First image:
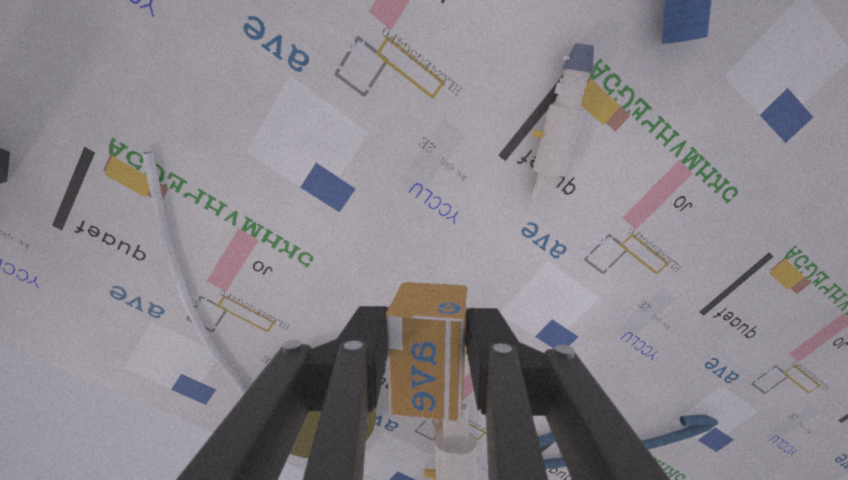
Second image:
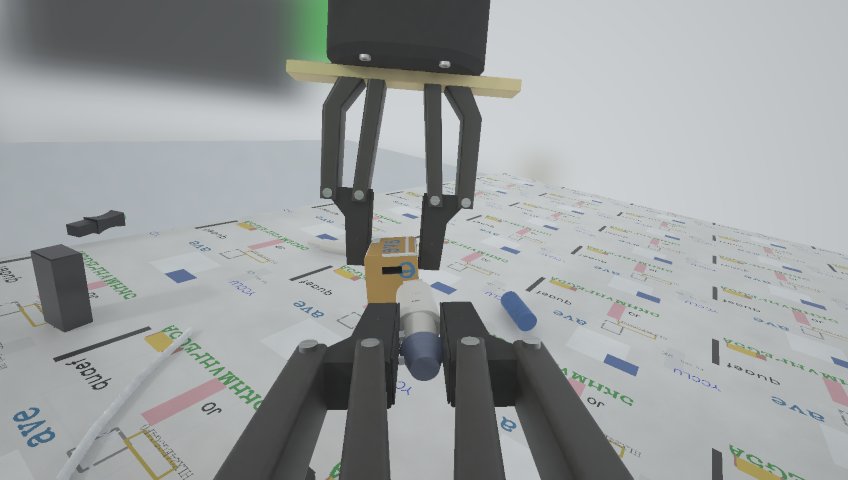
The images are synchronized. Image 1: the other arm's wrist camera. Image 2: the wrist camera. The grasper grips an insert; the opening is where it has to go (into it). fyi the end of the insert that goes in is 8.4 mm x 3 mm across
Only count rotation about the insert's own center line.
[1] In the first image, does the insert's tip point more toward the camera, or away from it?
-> toward

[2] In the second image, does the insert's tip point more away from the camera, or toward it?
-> away

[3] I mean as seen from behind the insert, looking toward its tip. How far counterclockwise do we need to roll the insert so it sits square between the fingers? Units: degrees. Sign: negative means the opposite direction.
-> -6
